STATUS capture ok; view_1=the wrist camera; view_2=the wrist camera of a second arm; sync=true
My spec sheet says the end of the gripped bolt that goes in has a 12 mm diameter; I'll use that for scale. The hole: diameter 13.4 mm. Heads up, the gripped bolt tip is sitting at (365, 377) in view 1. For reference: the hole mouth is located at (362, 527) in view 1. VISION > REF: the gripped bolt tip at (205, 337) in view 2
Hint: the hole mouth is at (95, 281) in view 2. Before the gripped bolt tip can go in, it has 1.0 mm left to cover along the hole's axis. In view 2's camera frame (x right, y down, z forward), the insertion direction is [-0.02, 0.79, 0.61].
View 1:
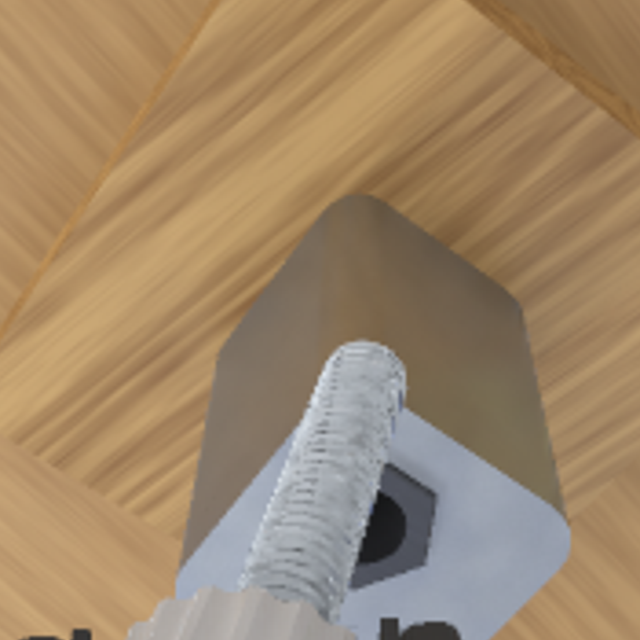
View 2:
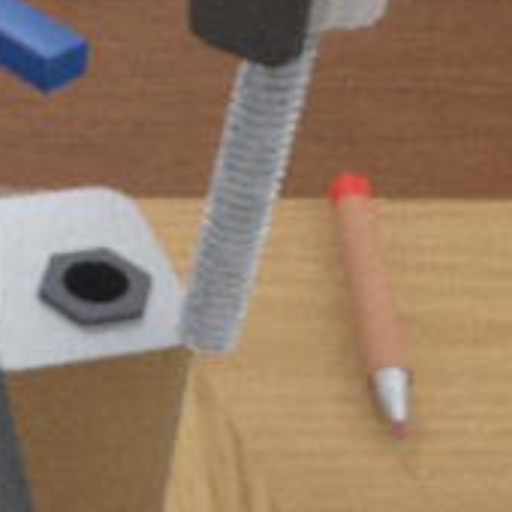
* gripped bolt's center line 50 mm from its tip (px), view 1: (292, 588)
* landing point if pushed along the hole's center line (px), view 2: (204, 341)
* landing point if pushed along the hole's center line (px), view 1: (365, 374)
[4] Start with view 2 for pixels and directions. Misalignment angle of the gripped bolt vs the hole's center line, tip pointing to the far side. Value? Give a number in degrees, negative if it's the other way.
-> -9
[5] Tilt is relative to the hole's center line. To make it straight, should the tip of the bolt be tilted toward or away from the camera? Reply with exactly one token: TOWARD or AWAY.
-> AWAY
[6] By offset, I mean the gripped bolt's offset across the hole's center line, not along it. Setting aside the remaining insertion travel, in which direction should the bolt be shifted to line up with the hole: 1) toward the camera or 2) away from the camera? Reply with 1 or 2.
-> 2
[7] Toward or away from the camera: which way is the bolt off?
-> Toward the camera
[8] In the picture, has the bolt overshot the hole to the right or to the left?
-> It has overshot to the right.
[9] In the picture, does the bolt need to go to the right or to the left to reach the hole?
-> It needs to go to the left.
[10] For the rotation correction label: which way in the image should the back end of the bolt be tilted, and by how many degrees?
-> Left, 4°
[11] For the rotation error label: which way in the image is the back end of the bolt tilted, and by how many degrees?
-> Right, 4°
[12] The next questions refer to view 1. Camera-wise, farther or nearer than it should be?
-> Nearer
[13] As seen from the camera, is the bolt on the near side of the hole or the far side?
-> near
